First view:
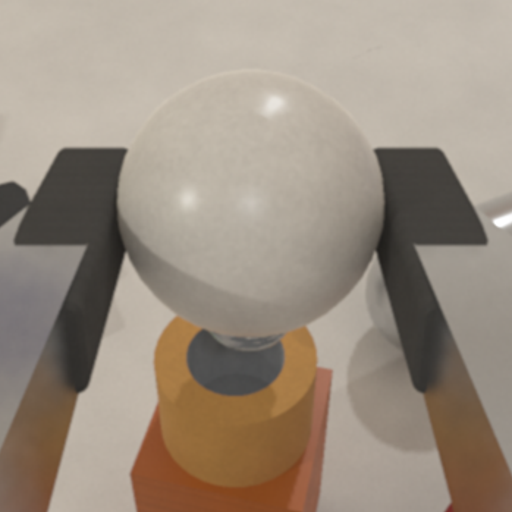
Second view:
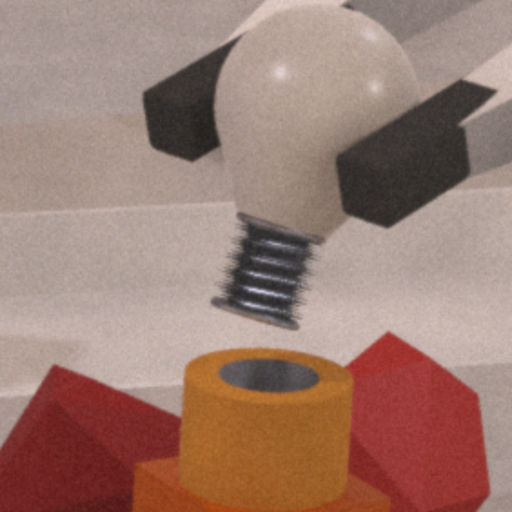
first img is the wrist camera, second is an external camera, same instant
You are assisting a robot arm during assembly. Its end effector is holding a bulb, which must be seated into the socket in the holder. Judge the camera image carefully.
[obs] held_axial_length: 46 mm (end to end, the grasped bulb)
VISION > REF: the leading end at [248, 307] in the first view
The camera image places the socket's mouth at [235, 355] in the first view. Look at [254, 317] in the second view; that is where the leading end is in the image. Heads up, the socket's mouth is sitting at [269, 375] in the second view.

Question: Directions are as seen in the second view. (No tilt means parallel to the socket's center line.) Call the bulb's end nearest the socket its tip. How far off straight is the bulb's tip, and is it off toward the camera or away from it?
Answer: 16°, toward the camera

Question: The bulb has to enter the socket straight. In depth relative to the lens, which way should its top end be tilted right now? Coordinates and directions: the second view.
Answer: Toward the lens

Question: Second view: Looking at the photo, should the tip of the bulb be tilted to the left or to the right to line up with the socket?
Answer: To the right.

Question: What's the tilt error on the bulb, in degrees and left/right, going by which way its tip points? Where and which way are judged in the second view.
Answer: 13° left

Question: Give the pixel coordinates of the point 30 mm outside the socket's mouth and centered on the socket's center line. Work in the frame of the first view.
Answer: [232, 204]

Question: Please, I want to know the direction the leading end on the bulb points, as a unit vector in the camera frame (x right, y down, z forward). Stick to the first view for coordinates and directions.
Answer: [-0.01, 0.47, 0.88]

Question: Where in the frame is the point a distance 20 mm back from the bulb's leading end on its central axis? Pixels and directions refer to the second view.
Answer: [294, 183]

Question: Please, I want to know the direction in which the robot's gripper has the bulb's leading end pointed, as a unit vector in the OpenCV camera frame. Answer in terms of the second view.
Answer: [-0.29, 0.95, 0.07]

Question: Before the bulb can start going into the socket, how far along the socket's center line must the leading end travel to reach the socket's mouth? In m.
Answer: 0.0086 m

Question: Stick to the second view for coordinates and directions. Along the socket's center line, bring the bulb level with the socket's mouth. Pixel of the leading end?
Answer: [250, 374]

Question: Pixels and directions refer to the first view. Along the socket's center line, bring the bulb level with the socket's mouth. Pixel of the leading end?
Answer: [248, 345]

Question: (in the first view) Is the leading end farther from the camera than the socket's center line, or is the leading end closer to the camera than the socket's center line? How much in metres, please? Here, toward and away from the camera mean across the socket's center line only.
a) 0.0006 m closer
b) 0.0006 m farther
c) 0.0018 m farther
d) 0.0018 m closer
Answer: c

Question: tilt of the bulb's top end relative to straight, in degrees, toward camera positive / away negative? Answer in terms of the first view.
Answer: +20°

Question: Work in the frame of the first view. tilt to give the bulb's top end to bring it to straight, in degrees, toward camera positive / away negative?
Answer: -20°
